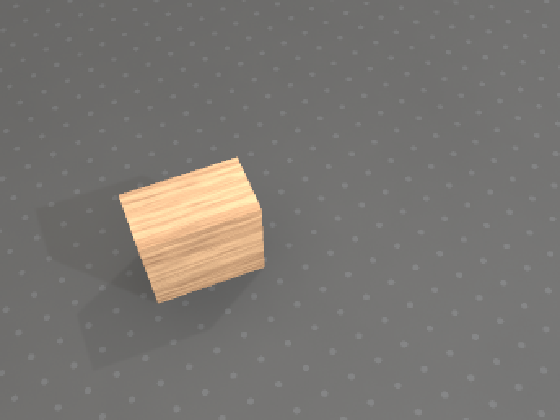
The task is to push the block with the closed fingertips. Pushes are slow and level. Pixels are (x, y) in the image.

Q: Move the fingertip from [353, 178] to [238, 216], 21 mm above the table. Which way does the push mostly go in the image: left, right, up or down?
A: left

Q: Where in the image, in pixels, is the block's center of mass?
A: [196, 233]

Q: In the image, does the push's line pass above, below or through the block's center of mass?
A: Through it

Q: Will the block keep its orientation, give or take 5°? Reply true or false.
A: true
